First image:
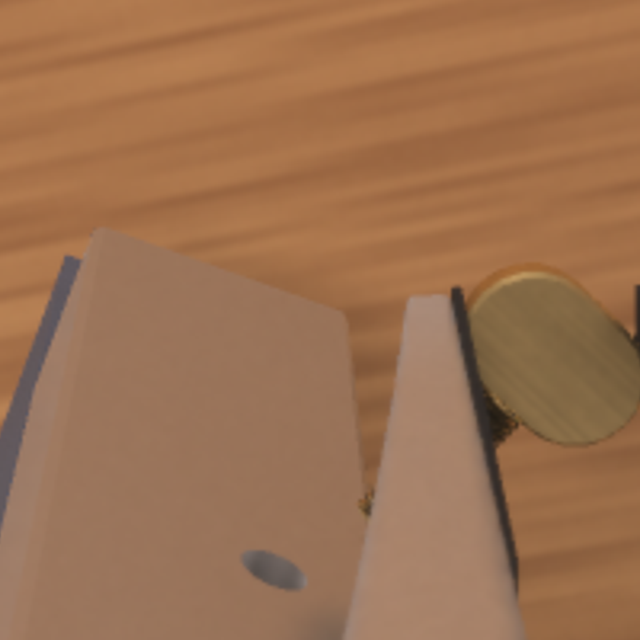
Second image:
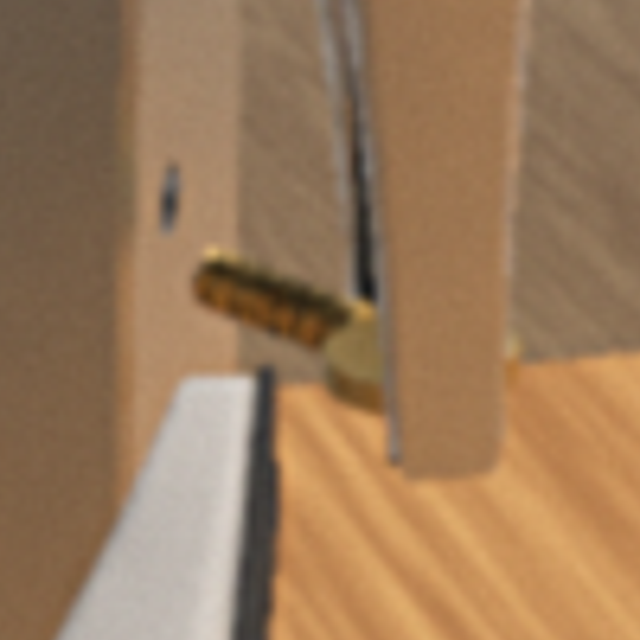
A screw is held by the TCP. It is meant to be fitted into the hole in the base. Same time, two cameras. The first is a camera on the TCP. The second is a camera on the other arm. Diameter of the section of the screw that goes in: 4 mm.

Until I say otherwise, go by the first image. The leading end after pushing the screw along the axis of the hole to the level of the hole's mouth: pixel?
[353, 579]
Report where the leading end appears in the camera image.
[376, 523]
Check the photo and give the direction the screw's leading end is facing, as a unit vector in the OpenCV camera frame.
[-0.68, 0.71, 0.16]
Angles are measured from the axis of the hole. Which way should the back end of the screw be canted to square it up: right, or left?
It should be canted left.
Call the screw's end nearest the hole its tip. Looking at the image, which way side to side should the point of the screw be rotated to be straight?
Right
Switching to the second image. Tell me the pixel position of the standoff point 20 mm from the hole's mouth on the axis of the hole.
[474, 234]
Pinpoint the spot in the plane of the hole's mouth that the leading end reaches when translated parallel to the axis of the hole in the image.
[142, 270]
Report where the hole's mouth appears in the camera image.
[170, 199]
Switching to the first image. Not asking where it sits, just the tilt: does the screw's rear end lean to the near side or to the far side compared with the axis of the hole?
far side
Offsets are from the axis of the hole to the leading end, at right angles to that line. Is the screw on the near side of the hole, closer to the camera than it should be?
No
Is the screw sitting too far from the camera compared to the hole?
Yes
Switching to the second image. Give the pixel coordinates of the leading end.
[210, 278]
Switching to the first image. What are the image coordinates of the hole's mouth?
[274, 569]
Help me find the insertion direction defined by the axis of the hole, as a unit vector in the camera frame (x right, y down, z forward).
[-0.33, 0.91, 0.24]
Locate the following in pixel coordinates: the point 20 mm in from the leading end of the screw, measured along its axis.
[588, 321]
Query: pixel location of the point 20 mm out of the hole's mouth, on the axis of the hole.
[381, 308]
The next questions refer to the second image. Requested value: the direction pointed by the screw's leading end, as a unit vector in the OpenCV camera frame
[-0.74, -0.23, 0.63]
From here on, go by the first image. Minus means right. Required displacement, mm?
5.1 mm
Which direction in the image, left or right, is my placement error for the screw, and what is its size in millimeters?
Right, 5.1 mm
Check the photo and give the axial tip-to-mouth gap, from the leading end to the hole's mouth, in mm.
4.5 mm
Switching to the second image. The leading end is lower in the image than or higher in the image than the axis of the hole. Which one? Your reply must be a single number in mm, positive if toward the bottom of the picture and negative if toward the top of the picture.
4.7
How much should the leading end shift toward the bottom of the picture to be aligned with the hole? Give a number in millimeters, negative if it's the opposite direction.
-4.7
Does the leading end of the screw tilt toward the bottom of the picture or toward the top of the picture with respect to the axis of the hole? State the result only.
up
